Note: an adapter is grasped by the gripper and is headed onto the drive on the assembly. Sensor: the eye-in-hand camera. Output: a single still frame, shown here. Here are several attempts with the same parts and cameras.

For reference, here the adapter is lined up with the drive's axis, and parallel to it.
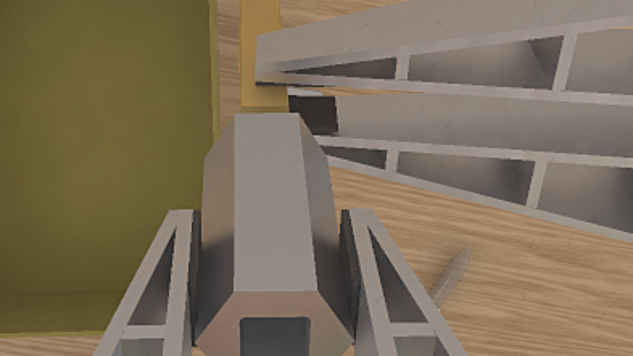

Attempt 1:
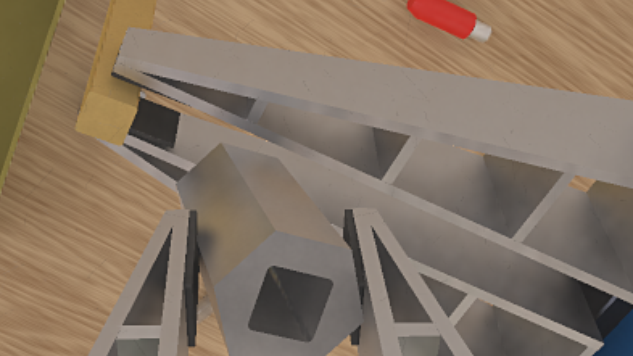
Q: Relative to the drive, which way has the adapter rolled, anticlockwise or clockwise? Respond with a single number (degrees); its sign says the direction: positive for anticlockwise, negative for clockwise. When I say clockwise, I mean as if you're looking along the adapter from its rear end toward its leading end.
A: 3

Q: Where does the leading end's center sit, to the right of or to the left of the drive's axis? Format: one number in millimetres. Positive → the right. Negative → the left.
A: 25.2

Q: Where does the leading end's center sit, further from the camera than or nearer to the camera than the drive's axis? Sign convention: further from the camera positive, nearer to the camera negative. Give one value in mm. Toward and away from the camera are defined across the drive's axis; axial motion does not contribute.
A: 8.7
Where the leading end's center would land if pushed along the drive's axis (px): [232, 170]
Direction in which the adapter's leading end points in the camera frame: [-0.19, -0.26, 0.95]
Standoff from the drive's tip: 8.8 mm

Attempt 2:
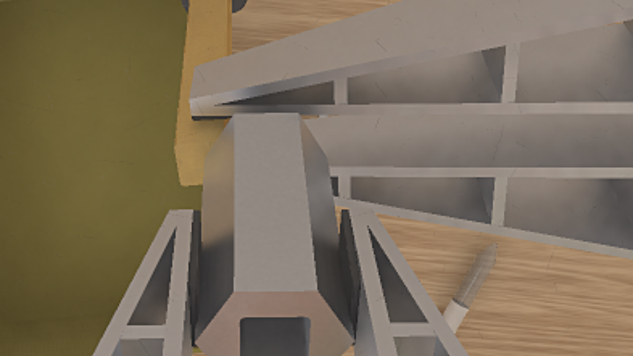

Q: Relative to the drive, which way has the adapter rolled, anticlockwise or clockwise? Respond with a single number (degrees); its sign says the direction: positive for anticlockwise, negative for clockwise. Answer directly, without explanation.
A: -5

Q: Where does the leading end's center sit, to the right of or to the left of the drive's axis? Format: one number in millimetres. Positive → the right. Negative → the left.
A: 11.7

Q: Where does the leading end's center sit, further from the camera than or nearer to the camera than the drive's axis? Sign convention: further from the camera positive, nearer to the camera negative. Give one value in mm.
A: -1.6
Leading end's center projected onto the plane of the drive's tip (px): [265, 156]
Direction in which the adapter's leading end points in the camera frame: [-0.01, -0.56, 0.83]
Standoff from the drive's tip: 0.2 mm

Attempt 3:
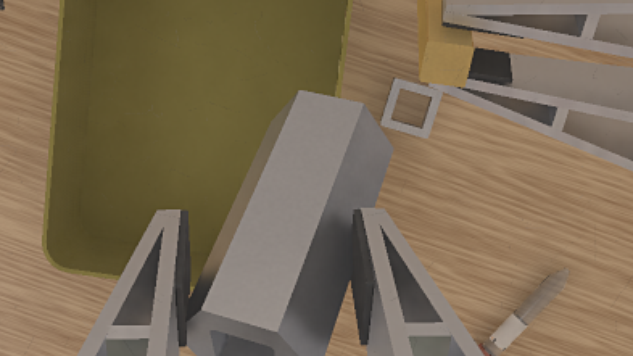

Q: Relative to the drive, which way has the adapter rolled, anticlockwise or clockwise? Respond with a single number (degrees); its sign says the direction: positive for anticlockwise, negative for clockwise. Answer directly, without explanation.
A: 4

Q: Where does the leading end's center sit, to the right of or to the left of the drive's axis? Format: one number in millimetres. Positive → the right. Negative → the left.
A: -21.1

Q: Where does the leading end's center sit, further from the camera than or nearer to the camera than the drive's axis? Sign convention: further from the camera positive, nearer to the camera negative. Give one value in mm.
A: -1.8
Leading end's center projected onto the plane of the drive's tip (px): [342, 56]
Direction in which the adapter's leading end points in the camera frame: [0.34, -0.72, 0.60]
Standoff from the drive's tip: 30.0 mm
